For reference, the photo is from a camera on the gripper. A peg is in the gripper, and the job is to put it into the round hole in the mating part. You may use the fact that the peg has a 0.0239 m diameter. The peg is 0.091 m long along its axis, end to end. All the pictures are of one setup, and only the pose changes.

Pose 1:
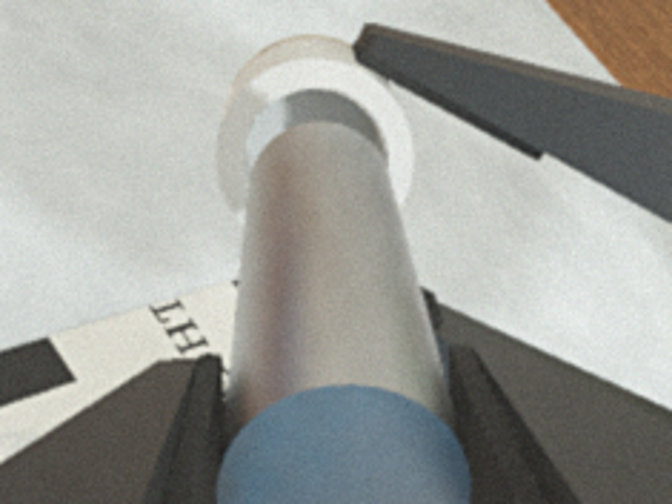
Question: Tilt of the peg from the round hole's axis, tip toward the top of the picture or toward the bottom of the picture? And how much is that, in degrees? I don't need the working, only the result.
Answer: 2.5° up

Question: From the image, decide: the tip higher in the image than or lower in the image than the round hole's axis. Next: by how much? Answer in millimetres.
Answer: 0 mm
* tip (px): [320, 193]

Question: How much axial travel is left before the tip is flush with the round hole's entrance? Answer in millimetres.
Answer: Unclear from nearly end-on: about 13 to 35 mm. A look from the side would settle it.

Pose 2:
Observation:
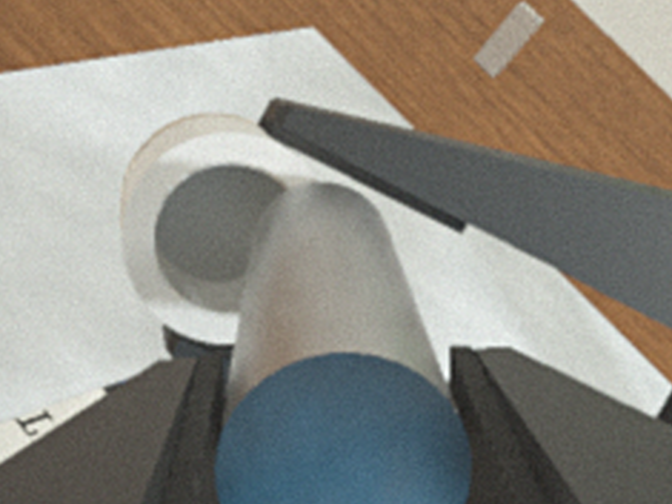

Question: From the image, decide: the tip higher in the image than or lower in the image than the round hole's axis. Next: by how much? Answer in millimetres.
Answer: 2 mm lower
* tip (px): [321, 252]

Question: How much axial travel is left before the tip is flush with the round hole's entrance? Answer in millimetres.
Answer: Unclear from nearly end-on: about 0 to 16 mm. A look from the side would settle it.

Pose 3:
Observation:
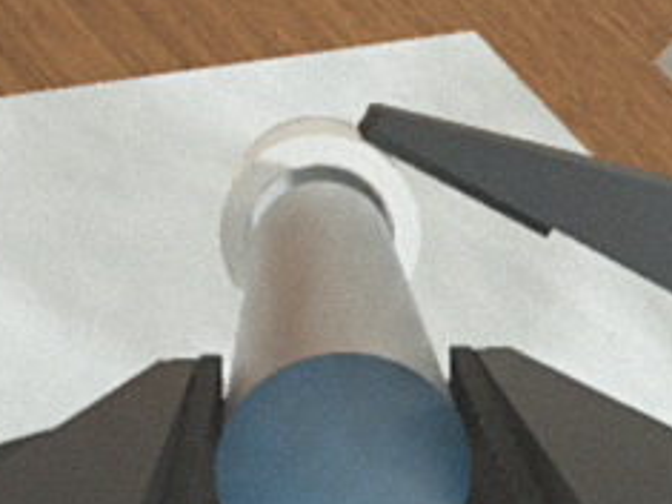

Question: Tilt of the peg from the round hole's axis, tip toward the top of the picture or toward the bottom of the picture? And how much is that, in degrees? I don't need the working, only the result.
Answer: 0.0°

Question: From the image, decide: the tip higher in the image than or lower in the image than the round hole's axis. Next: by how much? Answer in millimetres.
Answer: 0 mm
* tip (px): [321, 252]

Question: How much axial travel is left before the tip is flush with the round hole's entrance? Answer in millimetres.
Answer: Unclear from nearly end-on: about 5 to 26 mm. A look from the side would settle it.

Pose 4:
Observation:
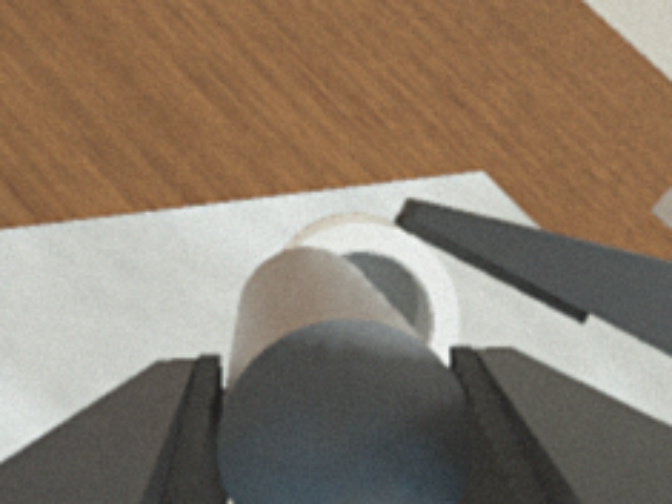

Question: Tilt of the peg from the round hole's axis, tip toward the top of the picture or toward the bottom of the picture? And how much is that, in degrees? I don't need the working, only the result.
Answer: 1.0° down

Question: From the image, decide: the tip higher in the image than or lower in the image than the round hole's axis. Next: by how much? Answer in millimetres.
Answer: 3 mm higher
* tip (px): [306, 316]

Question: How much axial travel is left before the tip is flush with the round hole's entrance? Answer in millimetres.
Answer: Unclear from nearly end-on: about 2 to 23 mm. A look from the side would settle it.
